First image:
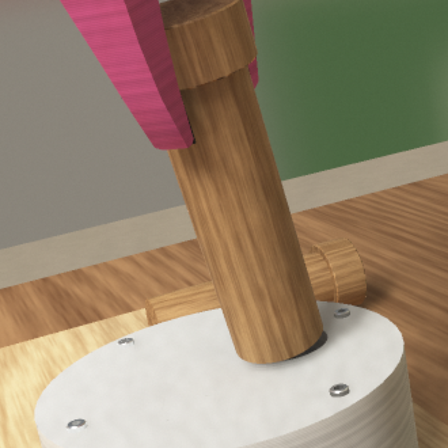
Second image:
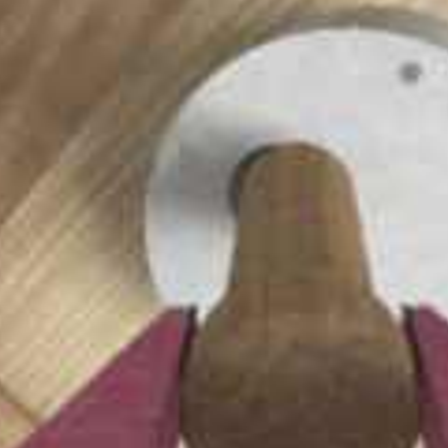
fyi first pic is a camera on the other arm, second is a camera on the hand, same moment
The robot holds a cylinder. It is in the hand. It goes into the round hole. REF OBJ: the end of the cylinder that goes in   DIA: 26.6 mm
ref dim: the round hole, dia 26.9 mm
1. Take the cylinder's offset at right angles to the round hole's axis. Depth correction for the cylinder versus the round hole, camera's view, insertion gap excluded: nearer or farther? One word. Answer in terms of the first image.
farther

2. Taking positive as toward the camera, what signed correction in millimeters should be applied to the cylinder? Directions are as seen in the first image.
-5.7 mm

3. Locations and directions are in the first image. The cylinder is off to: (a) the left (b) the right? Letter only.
a

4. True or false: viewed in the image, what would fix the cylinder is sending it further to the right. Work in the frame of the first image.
True

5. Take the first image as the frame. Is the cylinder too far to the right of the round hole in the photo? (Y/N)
N

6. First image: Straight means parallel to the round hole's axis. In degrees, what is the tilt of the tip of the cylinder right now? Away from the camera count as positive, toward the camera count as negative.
+10°

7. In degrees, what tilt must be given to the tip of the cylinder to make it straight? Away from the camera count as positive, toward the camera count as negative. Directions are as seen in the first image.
-10°

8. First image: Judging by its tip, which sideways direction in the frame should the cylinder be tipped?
Left

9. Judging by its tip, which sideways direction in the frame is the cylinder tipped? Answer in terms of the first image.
Right

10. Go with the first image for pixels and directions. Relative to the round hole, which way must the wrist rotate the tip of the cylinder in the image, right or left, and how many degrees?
Left, 6 degrees
